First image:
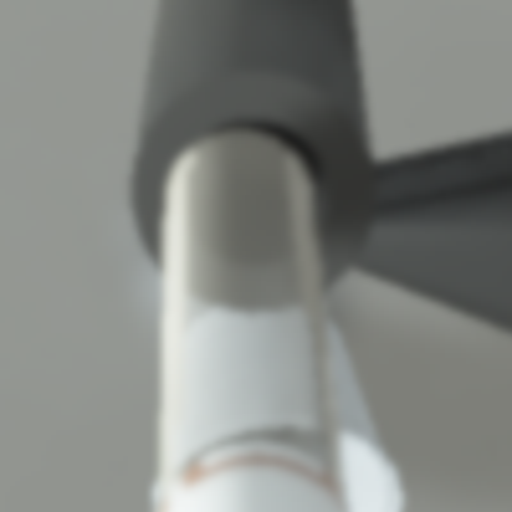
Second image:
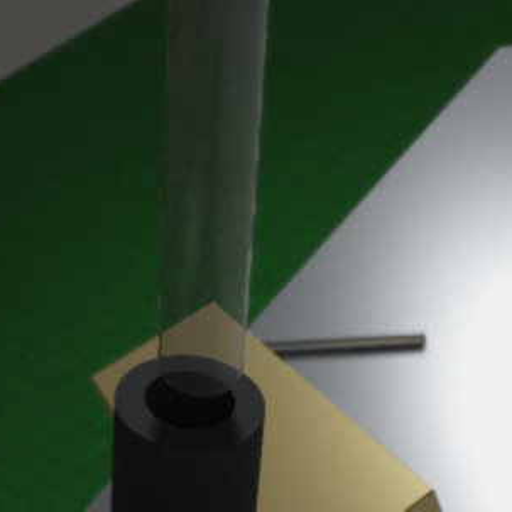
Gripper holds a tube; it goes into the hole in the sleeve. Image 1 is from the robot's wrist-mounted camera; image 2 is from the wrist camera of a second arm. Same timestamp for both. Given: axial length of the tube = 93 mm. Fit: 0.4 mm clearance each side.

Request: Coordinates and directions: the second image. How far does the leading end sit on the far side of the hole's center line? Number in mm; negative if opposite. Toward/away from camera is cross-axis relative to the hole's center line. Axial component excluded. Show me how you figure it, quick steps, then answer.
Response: The second image: leading end at (200, 372), hole at (189, 398)
The first image: leading end at (239, 195), hole at (253, 193)
Let g be the gap along the axis, d the offset away from the second image's camera, and s the offset to the right in the second image
s ≈ 1.0 mm
In the second image it looks 3.0 mm out along the axis: 0.81 g + 0.58 d = 3.0
In the first image it looks -1.0 mm across the axis (right is positive): -1.0 d - 0.08 s = -1.0
Solving: g = 3.0 mm, d = 0.9 mm
=> 0.9

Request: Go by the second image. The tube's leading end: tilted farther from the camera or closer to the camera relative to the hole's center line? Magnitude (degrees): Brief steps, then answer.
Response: If it were straight, the tube would be seen about 56° from end-on
It's seen about 54° from end-on
Its rear end leans 56 - 54 = 2° closer to the camera, so its leading end points farther from the camera
=> 2° farther

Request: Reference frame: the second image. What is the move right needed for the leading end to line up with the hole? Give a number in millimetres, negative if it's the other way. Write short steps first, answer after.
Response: Leading end at (200, 372), hole at (189, 398)
Gap along the axis ≈ 3.0 mm
Pushed straight in, it lands at (198, 394)
Its miss has a component of 8.7 px right
Scale that way ≈ 8.47 px/mm
Offset = 8.7 / 8.47 = 1.0 mm
=> -1.0
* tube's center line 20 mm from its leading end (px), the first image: (245, 316)
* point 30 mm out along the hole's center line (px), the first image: (250, 377)
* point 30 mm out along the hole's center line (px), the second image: (204, 158)
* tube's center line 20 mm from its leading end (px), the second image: (207, 217)
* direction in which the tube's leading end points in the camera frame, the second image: [-0.02, 0.96, 0.29]
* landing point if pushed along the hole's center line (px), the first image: (239, 179)

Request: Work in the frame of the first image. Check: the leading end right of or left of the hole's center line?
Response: left

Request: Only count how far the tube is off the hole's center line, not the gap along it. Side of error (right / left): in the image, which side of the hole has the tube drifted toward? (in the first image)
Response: Left
